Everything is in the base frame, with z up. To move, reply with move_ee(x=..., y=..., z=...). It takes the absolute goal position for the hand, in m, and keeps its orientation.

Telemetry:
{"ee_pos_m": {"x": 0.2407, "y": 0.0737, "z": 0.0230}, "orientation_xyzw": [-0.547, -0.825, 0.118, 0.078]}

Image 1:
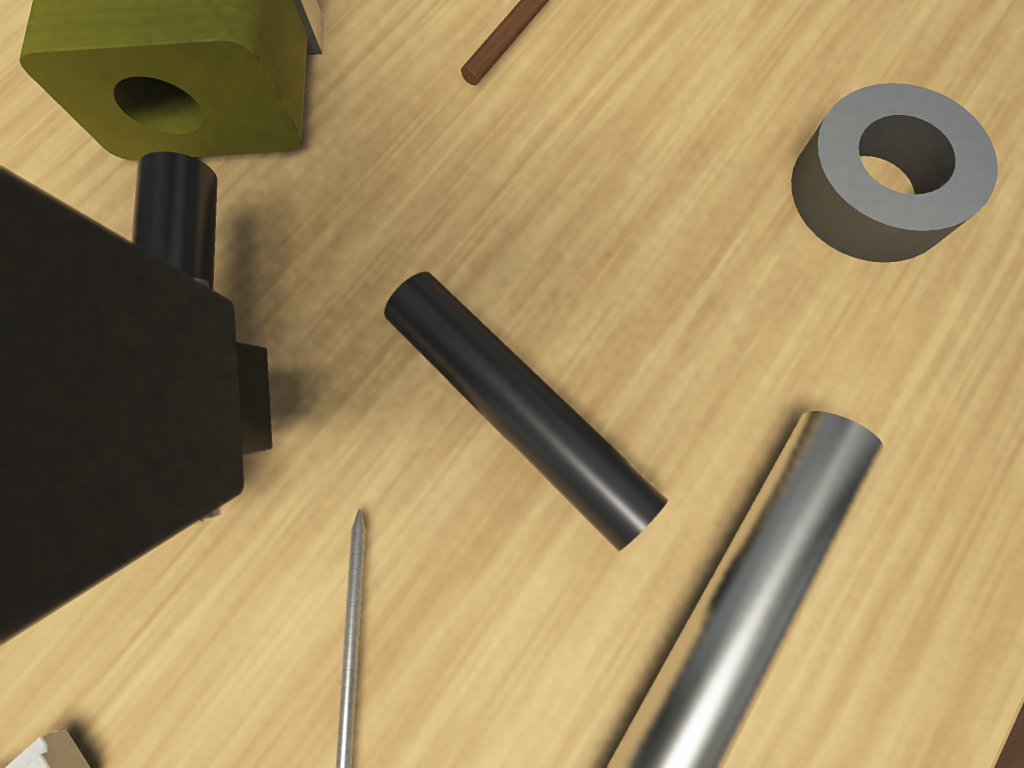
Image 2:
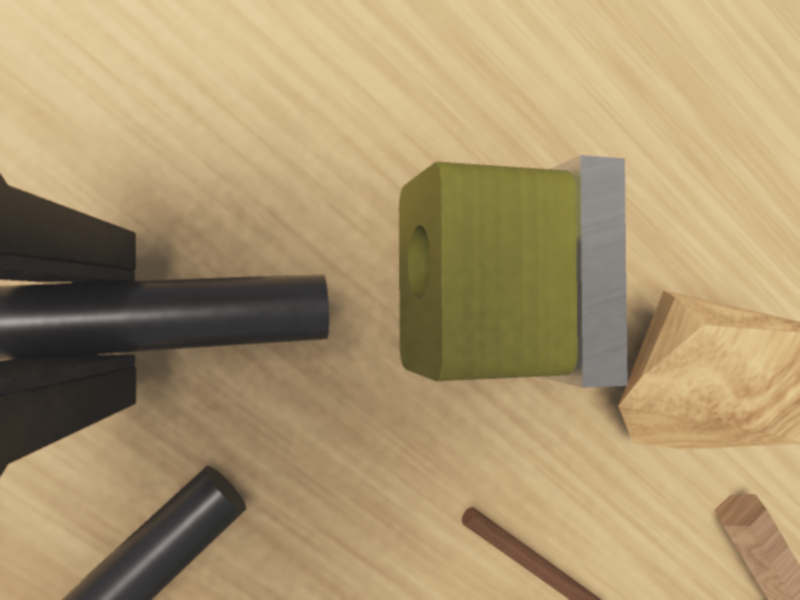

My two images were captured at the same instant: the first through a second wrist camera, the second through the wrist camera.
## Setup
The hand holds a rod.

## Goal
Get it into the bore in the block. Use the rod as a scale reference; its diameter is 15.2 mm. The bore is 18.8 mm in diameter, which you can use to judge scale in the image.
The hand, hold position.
move_ee(x=0.2407, y=0.0737, z=0.0230)
